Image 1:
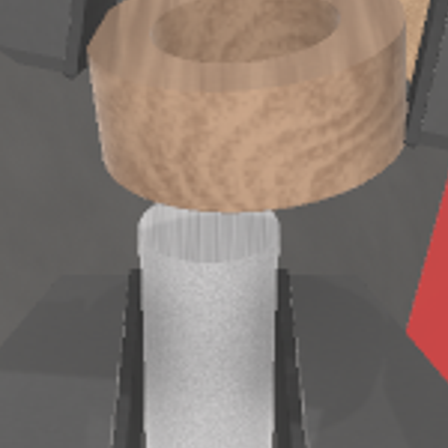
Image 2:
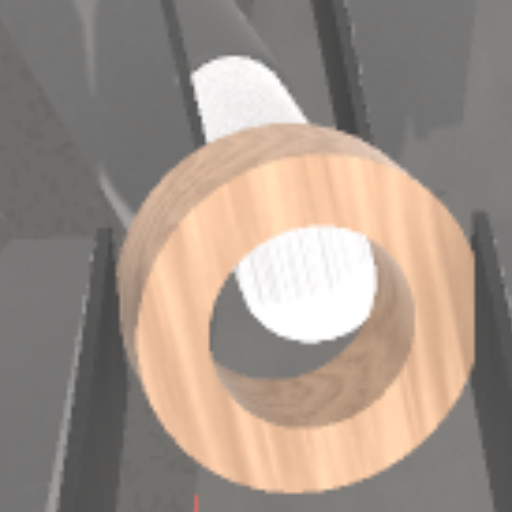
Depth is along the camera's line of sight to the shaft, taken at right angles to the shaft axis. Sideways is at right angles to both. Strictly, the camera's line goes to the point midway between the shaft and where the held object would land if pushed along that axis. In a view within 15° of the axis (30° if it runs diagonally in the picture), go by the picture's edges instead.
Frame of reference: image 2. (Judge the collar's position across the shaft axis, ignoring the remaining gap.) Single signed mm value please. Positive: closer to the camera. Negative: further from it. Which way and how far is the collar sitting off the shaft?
3.8
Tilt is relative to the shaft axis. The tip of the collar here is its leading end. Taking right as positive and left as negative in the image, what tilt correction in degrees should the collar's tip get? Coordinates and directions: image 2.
5°
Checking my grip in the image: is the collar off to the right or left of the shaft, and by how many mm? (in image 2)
Left, 3.3 mm
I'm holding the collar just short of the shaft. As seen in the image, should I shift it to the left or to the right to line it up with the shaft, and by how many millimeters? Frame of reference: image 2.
To the right, 3.3 mm
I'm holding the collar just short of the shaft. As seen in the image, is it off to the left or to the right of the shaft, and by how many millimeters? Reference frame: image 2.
To the left, 3.3 mm
